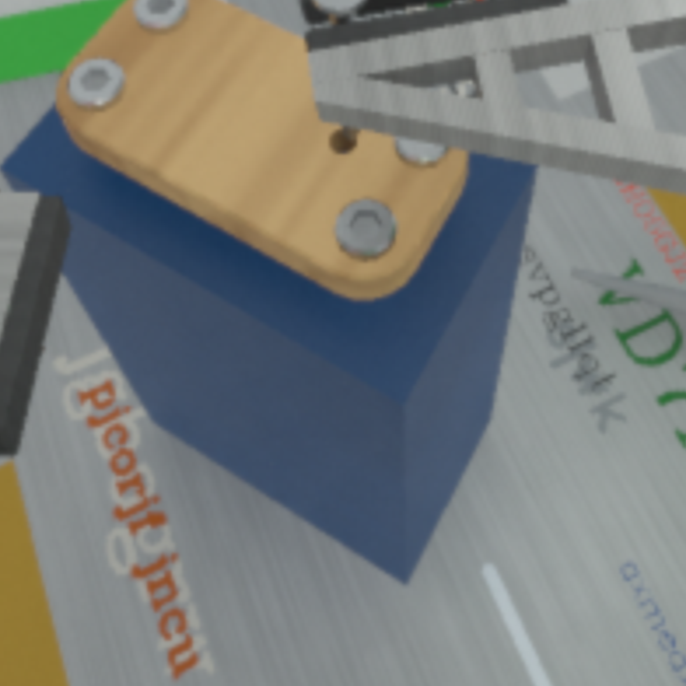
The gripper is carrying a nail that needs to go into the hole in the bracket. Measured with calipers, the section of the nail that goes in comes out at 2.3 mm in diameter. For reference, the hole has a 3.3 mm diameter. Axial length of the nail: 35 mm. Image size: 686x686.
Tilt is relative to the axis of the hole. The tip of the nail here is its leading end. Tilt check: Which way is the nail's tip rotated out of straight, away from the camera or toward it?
The tip is rotated 6.9° away from the camera.
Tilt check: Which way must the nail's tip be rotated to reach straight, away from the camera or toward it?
The tip must be rotated 6.9° toward the camera.
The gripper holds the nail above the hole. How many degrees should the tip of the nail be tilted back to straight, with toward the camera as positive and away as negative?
+6.9°
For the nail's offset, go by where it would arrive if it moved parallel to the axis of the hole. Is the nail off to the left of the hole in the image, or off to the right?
It's off to the right.
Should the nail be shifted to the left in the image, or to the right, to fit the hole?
It should be shifted to the left.
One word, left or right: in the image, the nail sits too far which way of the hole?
right
